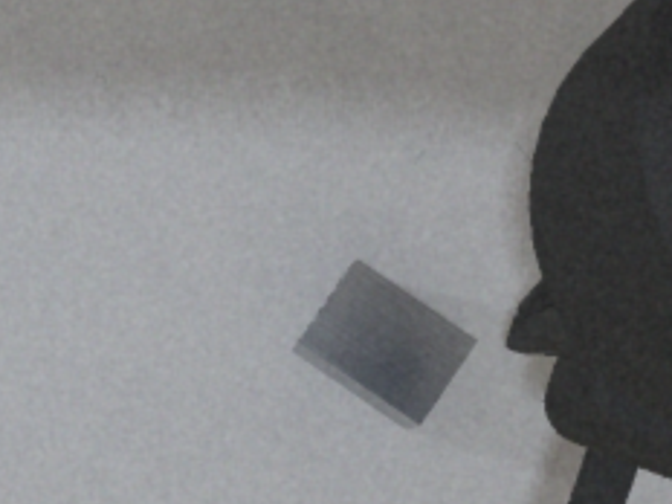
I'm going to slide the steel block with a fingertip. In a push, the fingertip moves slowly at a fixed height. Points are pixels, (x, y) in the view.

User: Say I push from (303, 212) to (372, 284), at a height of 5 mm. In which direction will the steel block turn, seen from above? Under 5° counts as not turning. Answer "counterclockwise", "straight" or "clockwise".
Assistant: clockwise
